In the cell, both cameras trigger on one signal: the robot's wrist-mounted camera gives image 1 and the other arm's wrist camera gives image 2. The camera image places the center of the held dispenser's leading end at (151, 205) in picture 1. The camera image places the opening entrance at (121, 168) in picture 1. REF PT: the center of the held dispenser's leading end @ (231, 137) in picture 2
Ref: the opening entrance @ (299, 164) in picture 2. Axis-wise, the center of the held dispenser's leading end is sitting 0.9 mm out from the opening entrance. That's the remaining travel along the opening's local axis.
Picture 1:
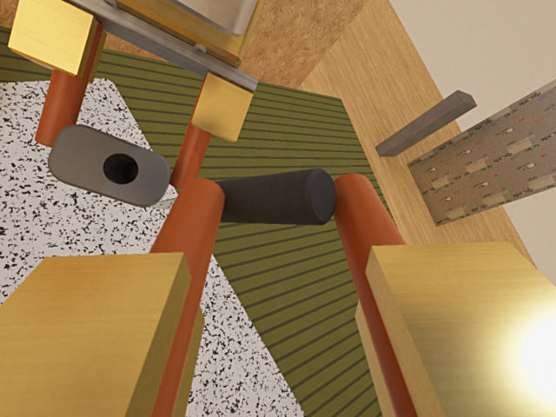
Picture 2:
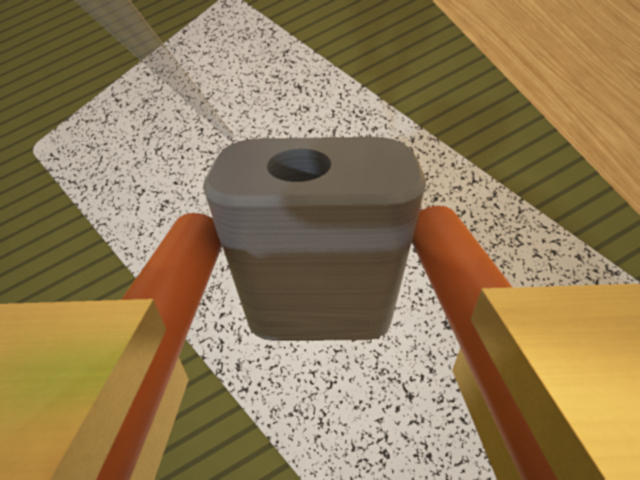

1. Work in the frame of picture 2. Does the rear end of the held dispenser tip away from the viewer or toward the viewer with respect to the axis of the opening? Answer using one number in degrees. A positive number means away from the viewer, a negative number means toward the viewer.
-9

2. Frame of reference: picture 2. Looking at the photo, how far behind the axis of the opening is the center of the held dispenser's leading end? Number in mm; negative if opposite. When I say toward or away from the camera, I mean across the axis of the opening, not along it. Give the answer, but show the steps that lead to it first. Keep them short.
Tip at (231, 137), opening at (299, 164)
Gap along the axis ≈ 0.9 mm
Pushed straight in, it lands at (232, 141)
Its miss has a component of 30.1 px away from the viewer
Scale that way ≈ 2.26 px/mm
Offset = 30.1 / 2.26 = 13.3 mm
Answer: 13.3

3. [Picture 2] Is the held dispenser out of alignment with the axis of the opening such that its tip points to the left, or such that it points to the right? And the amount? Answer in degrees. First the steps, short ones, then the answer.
Tip at (231, 137)
20 mm back along its center line: (155, 55)
If it were straight, that would be at (207, 31)
The difference has a component of 54.9 px to the left
At about 5.9 px/mm, that's 54.9 / 5.9 = 9.3 mm
Its rear end leans asin(9.3 / 20) = 28° that way, so its tip points to the right
Answer: 28 degrees right

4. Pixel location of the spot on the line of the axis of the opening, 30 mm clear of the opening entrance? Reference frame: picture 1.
(103, 163)

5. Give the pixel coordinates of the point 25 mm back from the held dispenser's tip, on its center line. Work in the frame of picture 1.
(182, 203)

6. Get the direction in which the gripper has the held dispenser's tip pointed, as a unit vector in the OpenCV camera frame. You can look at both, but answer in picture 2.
[0.44, 0.46, 0.77]

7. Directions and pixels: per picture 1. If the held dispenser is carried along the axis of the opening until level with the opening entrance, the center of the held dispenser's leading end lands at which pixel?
(151, 205)

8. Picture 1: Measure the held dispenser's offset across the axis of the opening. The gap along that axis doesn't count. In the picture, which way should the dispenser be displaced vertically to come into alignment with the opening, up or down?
Up

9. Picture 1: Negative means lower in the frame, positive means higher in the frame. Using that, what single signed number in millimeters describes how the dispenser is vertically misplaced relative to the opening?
-15.2 mm
